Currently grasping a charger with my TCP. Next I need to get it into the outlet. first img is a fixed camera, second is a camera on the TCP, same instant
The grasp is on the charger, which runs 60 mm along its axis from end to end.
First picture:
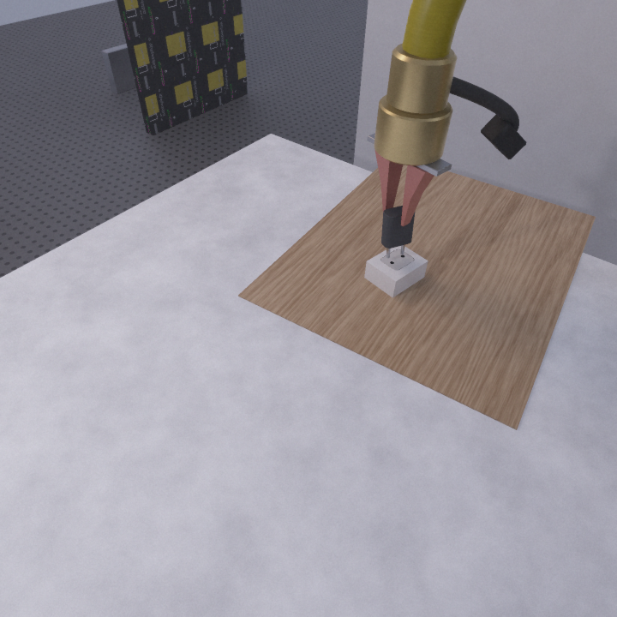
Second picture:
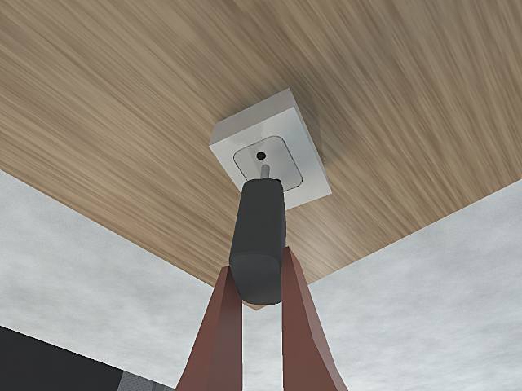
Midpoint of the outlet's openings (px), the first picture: [397, 259]
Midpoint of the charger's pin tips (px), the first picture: [395, 255]
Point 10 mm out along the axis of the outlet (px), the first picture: [398, 252]
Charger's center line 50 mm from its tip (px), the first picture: [398, 218]
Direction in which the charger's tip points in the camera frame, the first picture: [0.02, 0.75, 0.66]
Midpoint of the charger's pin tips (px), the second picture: [267, 181]
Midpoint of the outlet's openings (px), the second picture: [269, 169]
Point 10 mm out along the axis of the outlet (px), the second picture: [269, 180]
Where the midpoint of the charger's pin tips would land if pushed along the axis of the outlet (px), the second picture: [267, 175]
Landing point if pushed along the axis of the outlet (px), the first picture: [394, 259]
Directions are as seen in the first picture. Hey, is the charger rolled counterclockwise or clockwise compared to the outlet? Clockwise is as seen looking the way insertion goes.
Clockwise
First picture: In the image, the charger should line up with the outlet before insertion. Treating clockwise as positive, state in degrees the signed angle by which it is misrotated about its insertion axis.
+20°
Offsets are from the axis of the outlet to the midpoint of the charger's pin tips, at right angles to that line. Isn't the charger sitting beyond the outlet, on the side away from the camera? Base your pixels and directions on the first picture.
No
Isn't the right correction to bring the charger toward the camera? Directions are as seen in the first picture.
No
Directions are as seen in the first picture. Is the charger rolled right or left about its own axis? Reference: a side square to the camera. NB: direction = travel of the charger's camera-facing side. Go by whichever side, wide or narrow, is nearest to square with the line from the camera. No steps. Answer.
Right
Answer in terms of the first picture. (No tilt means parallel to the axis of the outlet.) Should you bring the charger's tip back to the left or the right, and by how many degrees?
The left, 4°
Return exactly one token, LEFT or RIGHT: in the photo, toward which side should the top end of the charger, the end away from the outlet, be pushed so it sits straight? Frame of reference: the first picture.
RIGHT
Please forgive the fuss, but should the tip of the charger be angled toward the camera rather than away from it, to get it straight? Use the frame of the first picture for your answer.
No
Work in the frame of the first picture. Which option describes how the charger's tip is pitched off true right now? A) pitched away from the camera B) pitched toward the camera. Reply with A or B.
B
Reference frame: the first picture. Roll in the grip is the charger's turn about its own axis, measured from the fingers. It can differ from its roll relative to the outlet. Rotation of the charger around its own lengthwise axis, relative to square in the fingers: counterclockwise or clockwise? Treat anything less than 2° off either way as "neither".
Clockwise
